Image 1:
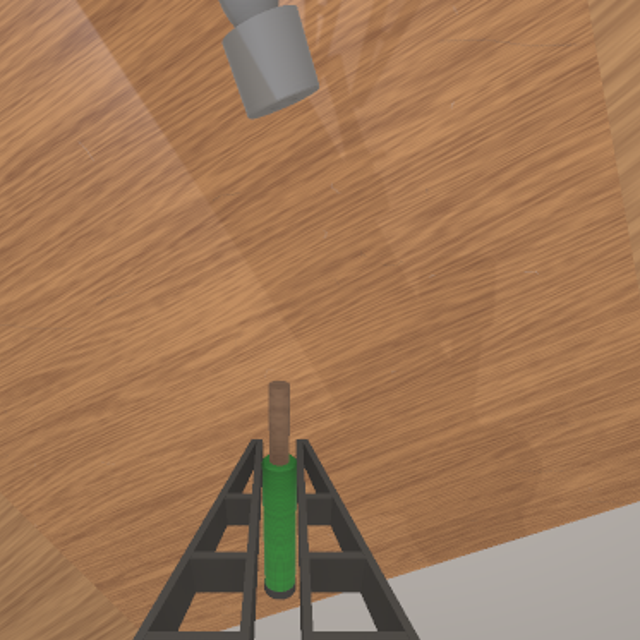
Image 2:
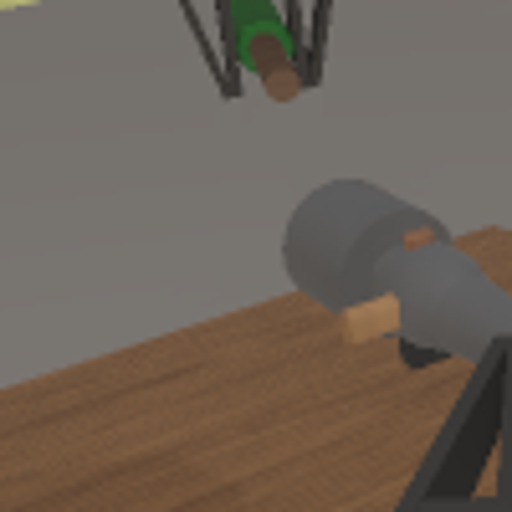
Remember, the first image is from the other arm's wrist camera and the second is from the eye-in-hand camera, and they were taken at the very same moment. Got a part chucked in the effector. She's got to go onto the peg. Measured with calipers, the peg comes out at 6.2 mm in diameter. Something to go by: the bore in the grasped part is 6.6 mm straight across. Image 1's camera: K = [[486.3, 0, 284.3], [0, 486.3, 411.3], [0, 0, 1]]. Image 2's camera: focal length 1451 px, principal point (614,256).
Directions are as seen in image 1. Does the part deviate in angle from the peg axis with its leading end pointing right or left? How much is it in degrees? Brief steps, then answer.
Leading end at (283,103)
10 mm back along its center line: (267,53)
If it were straight, that would be at (283,49)
The difference has a component of 15.9 px left
At about 4.58 px/mm, that's 15.9 / 4.58 = 3.5 mm
Its back end leans asin(3.5 / 10) = 20° that way, so its leading end points right
So: Right, 20 deg
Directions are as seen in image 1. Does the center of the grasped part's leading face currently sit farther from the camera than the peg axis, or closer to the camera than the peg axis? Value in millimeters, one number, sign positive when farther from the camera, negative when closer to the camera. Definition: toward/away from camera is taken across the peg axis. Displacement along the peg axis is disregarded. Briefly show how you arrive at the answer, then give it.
Image 1: leading end at (283,103), peg at (278,384)
Image 2: leading end at (339,239), peg at (282,85)
Let g be the gap along the axis, d the offset away from image 1's camera, and s the offset to the right in image 1
s ≈ 1.5 mm
In image 1 it looks 63.7 mm out along the axis: 0.92 g + 0.4 d = 63.7
In image 2 it looks 21.7 mm out along the axis: 0.3 g + 0.91 d - 0.27 s = 21.7
Solving: g = 68.5 mm, d = 1.7 mm
So: +1.7
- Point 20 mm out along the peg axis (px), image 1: (278,316)
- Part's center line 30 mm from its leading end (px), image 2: (464,313)
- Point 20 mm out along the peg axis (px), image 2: (298,119)
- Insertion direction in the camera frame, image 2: [-0.33, -0.38, 0.86]
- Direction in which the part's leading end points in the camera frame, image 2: [-0.64, -0.31, 0.71]
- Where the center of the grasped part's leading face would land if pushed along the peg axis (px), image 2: (275,94)
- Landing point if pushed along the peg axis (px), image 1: (284,382)
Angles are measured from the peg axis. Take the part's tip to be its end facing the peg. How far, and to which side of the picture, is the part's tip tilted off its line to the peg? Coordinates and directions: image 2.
19° to the left
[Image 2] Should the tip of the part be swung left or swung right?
It should be swung right.
